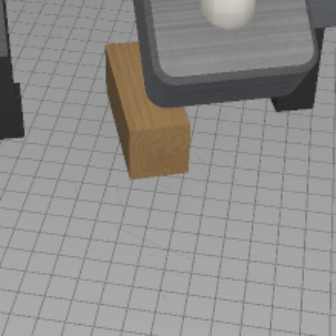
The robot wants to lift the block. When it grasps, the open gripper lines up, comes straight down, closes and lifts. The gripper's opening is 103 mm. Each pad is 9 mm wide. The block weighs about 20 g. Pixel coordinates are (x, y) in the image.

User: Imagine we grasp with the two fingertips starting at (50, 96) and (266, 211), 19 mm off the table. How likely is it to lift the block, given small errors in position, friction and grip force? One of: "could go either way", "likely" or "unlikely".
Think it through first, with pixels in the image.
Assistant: Way in: clear.
The fingers overlap it by 5 mm from their tips.
They meet a corner or a slope.
That's too steep for friction to hold.
Answer: unlikely
